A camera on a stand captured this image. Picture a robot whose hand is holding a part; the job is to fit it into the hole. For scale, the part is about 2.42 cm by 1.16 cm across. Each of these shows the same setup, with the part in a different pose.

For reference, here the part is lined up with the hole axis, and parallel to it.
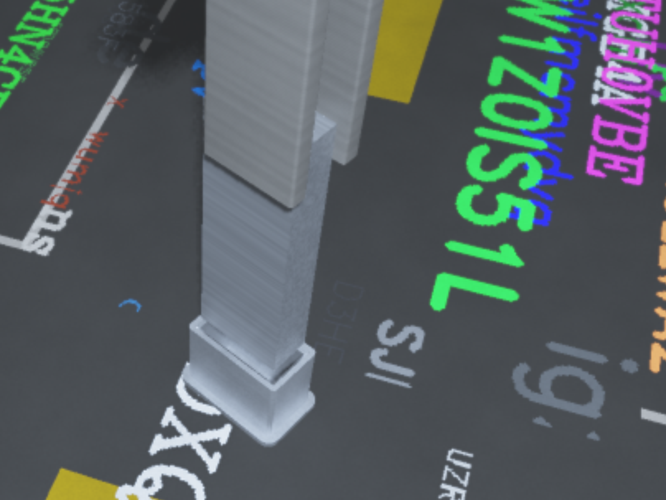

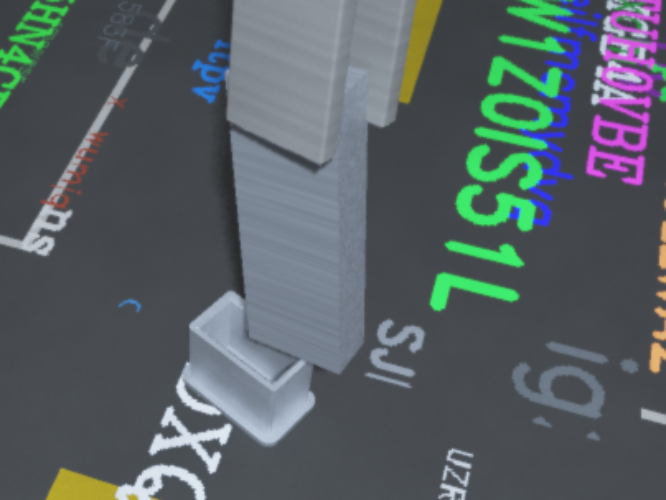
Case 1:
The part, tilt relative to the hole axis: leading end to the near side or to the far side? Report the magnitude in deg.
Near side, 8°
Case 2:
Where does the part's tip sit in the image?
(305, 340)

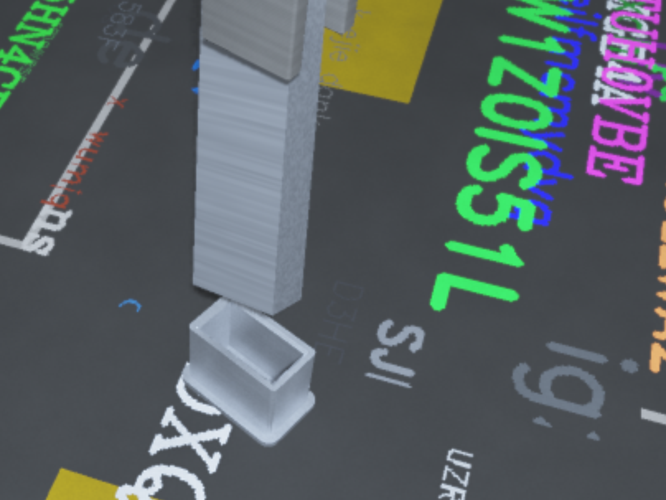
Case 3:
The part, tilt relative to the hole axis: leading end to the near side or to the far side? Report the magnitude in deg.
Near side, 25°
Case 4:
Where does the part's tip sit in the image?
(246, 291)

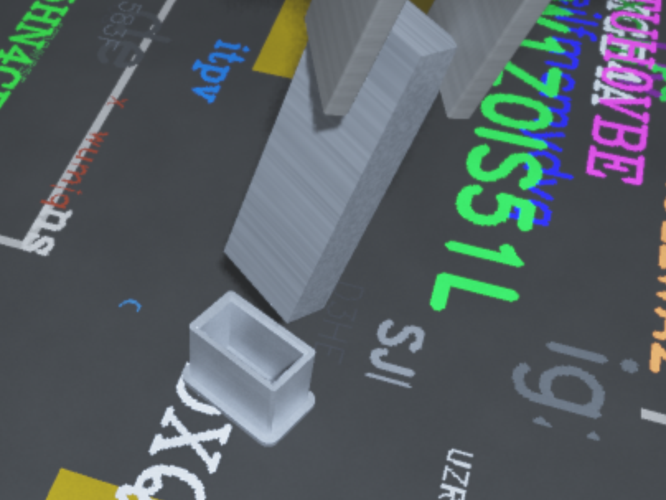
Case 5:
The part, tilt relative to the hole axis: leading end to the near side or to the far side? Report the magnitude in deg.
Near side, 7°
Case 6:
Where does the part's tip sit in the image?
(273, 279)

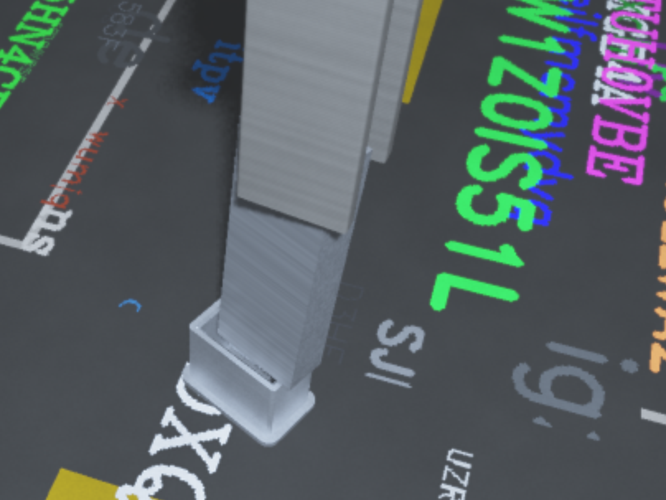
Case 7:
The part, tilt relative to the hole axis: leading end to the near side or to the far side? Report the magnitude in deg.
Near side, 1°
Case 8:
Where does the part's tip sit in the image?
(268, 348)

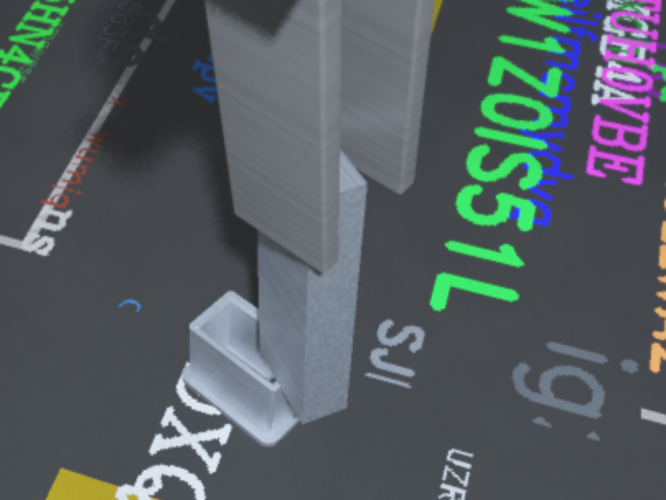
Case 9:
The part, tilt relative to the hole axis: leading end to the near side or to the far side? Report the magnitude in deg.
Near side, 2°
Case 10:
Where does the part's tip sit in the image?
(301, 378)

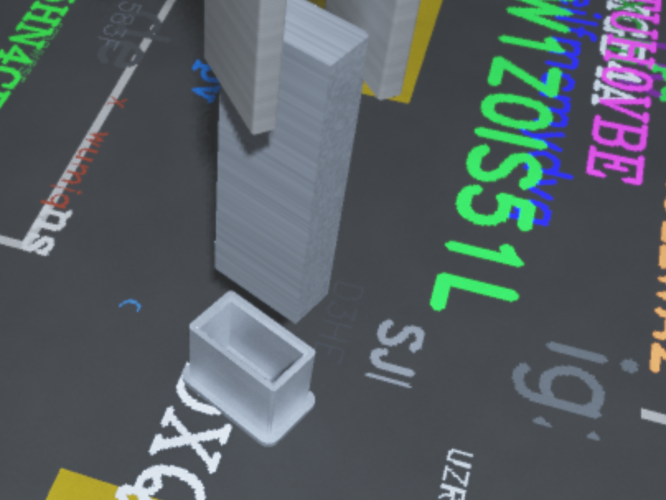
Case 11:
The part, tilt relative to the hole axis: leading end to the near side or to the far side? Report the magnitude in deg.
0°
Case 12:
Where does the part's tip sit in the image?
(270, 280)

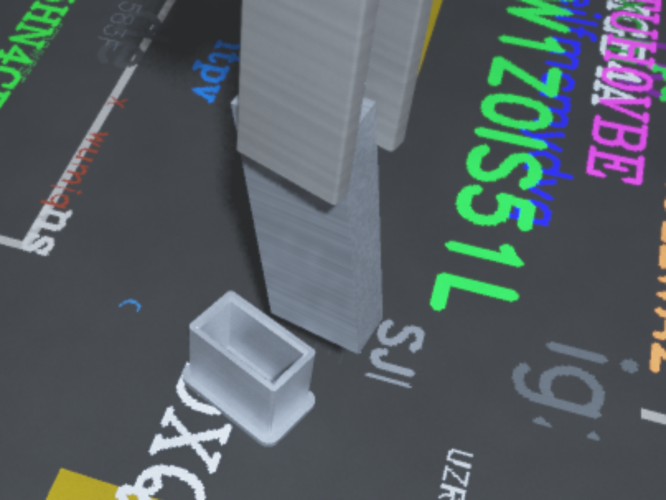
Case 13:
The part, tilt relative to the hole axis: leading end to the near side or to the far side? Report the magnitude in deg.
Far side, 5°
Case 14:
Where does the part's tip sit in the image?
(326, 315)
